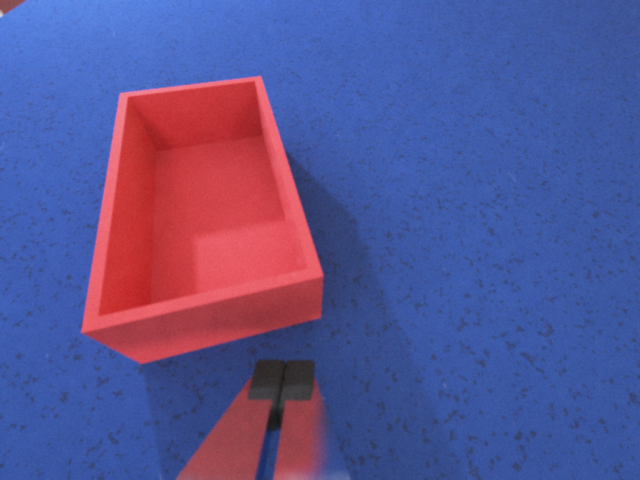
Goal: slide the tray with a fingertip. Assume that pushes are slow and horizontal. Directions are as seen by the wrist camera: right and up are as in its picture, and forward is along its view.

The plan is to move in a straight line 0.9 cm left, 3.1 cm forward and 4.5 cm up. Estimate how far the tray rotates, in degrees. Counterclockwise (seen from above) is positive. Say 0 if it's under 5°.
10

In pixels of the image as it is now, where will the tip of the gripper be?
[274, 238]

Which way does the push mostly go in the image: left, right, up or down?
up

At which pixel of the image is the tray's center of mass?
[214, 202]

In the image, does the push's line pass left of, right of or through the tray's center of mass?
Right of it

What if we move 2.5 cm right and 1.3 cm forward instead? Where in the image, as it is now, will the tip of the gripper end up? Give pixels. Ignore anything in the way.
[354, 355]

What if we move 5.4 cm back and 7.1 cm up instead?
[251, 86]
